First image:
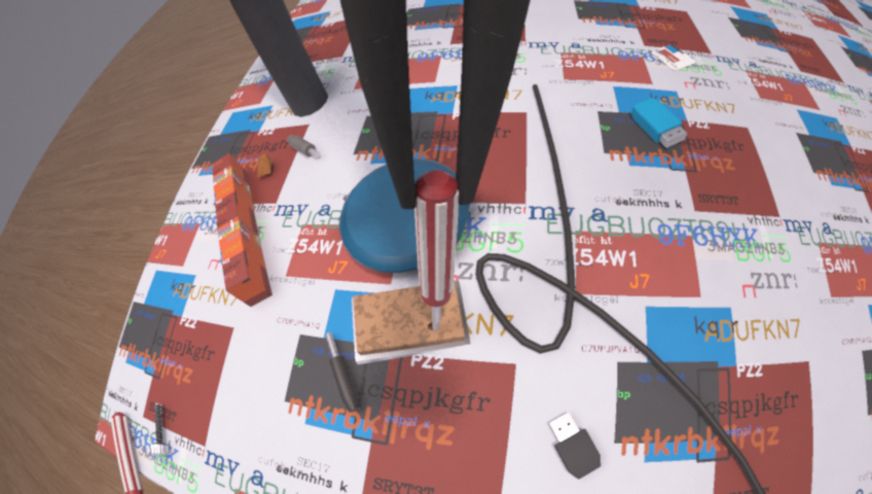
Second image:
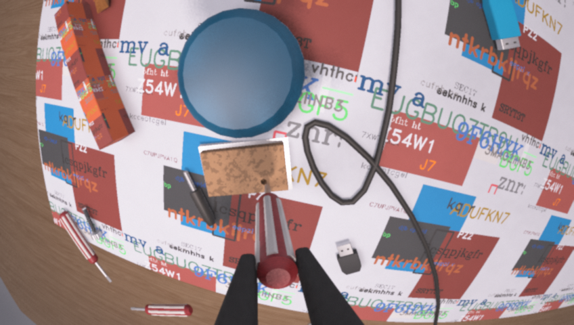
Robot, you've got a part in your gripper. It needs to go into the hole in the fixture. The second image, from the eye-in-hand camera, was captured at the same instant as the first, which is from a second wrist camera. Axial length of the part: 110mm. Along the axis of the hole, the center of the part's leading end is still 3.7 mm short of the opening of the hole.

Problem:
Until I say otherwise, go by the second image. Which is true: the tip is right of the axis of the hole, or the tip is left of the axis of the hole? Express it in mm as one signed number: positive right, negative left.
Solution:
3.1
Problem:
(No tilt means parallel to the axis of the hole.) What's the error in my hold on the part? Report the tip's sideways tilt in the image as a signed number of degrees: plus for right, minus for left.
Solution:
-4°
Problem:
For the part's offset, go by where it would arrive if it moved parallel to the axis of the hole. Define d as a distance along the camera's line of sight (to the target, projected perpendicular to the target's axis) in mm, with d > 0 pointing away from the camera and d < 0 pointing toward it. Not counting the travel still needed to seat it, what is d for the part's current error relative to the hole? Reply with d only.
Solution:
1.8
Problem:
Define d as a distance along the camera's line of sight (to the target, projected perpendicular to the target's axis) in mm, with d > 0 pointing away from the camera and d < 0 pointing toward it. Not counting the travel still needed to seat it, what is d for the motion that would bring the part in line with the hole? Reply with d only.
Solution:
-1.8
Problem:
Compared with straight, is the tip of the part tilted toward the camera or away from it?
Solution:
The tip is tilted 8° away from the camera.
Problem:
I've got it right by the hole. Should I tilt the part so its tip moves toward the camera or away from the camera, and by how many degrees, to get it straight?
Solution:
Tip toward the camera, 8°
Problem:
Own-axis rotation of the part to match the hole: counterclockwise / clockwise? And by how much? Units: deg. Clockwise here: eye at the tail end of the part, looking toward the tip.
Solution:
Can't tell exactly from this view: probably between 25° clockwise and 7° counterclockwise. A closer look or another angle would help.
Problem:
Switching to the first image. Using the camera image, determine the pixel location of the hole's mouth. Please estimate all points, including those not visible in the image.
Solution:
(431, 326)
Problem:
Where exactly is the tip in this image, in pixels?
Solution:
(436, 327)
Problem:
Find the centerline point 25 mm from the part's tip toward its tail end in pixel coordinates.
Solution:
(436, 305)
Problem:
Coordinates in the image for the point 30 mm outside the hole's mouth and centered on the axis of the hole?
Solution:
(426, 307)
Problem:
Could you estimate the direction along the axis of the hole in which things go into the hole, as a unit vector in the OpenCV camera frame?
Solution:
[0.08, 0.50, 0.87]
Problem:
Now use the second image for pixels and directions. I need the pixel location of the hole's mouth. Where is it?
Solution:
(263, 181)
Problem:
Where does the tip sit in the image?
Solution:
(267, 186)
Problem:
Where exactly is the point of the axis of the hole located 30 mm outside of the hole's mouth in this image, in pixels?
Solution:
(260, 200)
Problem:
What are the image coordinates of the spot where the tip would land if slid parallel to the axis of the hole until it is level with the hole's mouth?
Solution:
(267, 184)
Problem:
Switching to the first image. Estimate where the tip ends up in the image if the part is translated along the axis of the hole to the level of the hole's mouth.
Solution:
(436, 329)
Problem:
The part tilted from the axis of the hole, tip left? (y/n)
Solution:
Yes
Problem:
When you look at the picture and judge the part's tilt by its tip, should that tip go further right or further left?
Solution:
The tip should go further right.
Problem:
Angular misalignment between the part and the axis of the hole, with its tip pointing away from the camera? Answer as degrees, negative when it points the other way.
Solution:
-7
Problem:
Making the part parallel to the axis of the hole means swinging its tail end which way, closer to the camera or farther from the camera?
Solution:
Closer
